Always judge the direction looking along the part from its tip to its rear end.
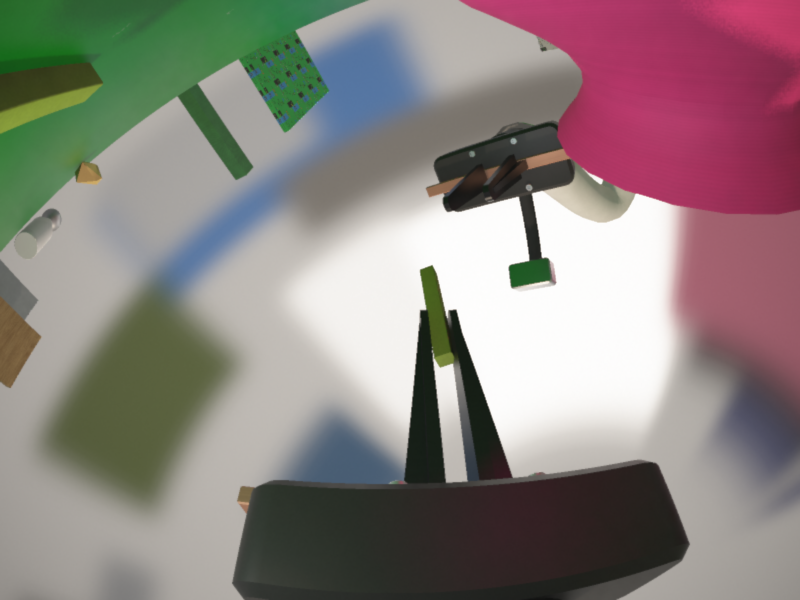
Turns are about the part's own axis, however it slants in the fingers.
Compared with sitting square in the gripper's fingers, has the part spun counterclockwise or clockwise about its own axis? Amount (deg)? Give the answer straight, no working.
clockwise, 23.0°
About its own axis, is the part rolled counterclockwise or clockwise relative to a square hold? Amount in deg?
clockwise, 23.0°
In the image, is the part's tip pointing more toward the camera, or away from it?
away
